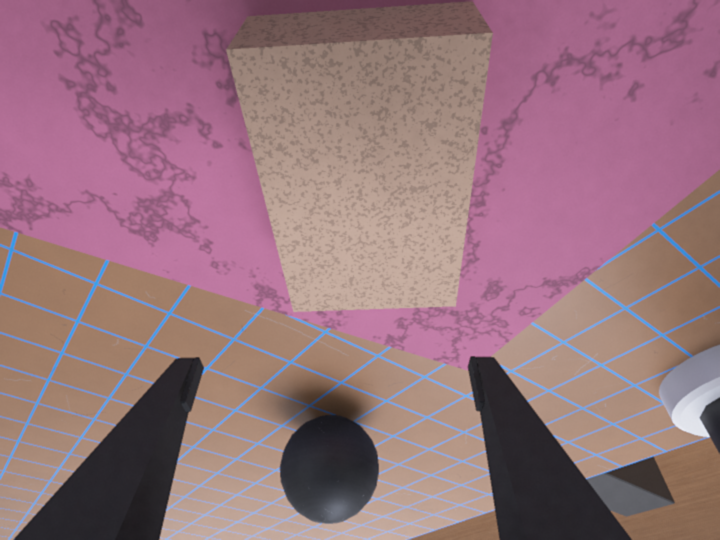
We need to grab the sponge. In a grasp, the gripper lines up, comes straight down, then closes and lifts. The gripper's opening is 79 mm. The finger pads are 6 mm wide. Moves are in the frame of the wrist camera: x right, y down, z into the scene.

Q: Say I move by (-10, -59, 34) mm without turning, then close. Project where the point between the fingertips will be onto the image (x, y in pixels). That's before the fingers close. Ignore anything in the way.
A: (312, 185)

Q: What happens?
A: A finger hits the sponge on the way in.

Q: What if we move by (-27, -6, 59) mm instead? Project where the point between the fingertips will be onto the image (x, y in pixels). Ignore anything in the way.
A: (278, 318)

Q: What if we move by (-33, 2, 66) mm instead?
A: (268, 336)
